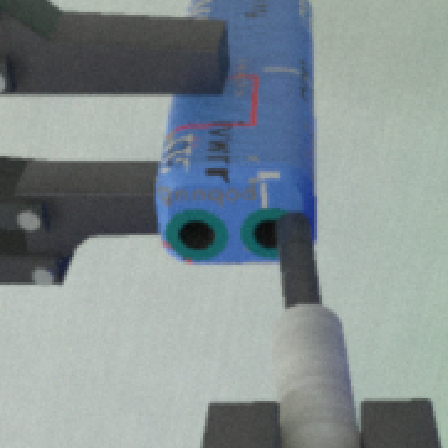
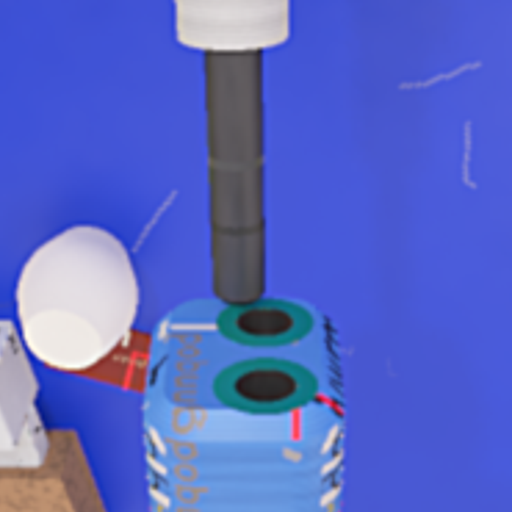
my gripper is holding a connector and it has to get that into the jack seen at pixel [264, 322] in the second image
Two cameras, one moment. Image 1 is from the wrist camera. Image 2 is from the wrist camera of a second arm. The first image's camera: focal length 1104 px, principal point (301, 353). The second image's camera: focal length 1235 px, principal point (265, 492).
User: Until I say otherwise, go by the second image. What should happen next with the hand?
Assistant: Swing the connector's rear end 5° toward the viewer, pivoting on its leading end. Shift the connector 3 mm to the right and 4 mm toward the viewer. Then push it straight in.
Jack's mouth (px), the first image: (271, 233)
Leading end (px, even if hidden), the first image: (292, 223)
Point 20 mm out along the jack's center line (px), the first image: (269, 304)
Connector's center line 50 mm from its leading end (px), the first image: (317, 421)
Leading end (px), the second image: (239, 298)
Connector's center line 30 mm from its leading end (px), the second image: (232, 36)
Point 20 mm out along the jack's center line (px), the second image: (263, 158)
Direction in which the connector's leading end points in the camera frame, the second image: [0.01, 0.84, 0.55]
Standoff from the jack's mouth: 1 mm
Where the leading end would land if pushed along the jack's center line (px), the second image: (239, 305)
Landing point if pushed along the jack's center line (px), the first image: (292, 219)
